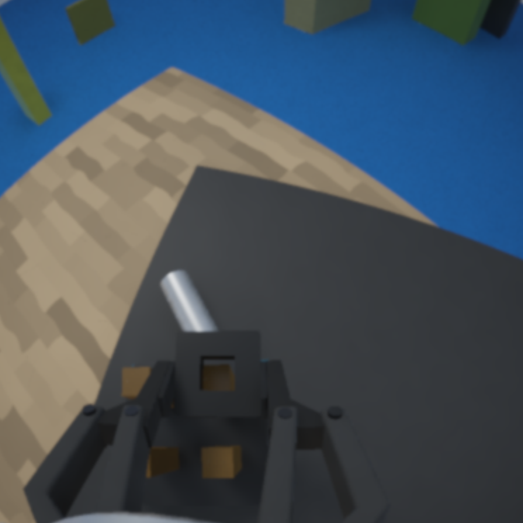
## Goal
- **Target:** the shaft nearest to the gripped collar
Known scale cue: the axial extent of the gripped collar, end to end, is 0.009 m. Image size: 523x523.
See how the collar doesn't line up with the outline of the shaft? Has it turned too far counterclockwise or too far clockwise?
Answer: clockwise
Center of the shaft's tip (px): (214, 379)
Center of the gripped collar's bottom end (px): (219, 376)
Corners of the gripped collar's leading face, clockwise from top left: (181, 336), (260, 335), (261, 417), (178, 416)
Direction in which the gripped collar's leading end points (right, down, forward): [0.01, 0.28, 0.96]
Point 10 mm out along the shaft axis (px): (211, 375)
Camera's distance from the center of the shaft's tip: 15.7 cm
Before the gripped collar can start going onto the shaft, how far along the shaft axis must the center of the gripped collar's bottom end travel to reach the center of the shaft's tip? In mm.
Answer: Can't tell exactly when looking along the axis: about 5 to 21 mm. A side view would settle it.
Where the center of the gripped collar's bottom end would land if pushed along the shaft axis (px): (222, 379)
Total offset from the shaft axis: 3.2 mm
